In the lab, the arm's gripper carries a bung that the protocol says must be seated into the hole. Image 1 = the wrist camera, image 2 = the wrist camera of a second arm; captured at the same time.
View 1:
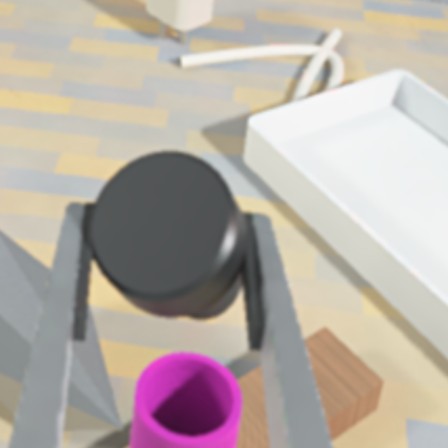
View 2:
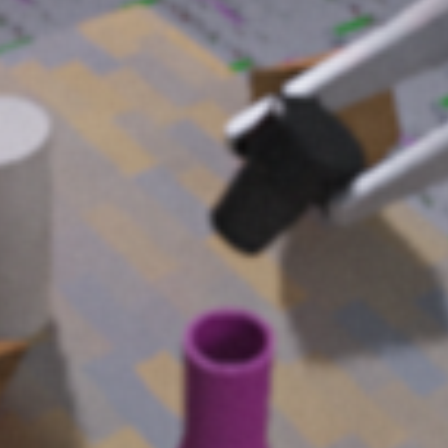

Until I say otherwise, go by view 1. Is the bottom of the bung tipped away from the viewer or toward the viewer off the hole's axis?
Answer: Away
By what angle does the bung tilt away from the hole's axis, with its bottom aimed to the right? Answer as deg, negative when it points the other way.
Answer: 15
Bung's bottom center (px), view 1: (203, 279)
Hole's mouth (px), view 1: (188, 395)
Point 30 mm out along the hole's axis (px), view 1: (202, 282)
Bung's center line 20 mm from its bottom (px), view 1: (176, 243)
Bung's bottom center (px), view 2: (235, 232)
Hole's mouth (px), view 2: (229, 338)
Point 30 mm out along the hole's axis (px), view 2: (234, 236)
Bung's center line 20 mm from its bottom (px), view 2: (291, 167)
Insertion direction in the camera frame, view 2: [-0.01, 0.65, 0.76]
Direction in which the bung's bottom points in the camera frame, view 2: [-0.56, 0.59, 0.58]
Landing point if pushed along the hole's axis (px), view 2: (230, 338)
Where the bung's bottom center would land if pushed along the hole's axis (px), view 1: (188, 397)
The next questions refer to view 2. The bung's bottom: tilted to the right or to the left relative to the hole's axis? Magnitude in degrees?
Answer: Left, 33 degrees
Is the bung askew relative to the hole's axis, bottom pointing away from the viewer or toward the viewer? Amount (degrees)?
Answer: Toward, 7 degrees
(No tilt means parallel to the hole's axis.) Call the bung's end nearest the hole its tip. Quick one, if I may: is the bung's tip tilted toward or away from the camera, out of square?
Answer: Toward
